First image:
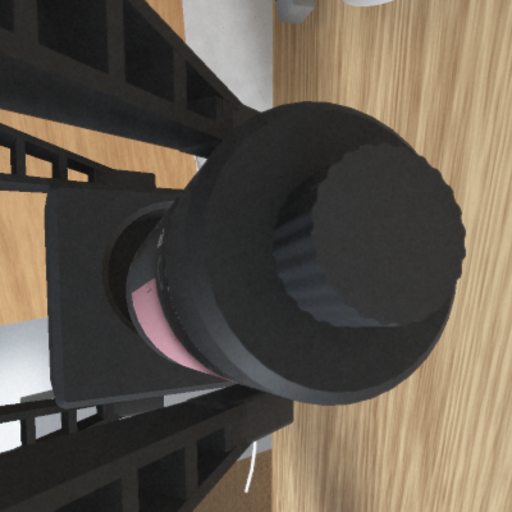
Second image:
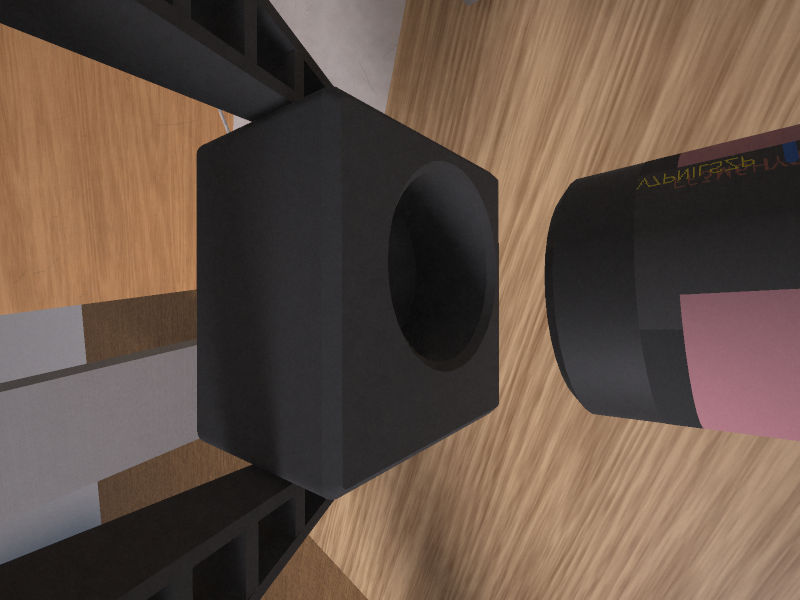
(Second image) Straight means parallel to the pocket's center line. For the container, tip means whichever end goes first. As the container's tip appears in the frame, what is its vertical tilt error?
Tip tilted down
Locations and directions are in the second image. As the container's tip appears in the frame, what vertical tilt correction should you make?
Tip tilted up
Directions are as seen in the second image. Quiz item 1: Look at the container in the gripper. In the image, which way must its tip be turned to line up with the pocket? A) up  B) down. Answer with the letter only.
A
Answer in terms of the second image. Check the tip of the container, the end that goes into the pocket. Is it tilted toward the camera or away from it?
Away from it
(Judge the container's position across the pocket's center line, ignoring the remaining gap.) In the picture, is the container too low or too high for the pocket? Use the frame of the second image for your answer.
It's too low in the picture.
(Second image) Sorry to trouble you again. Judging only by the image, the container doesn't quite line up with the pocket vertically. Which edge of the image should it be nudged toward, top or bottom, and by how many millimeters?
Top, 6.5 mm
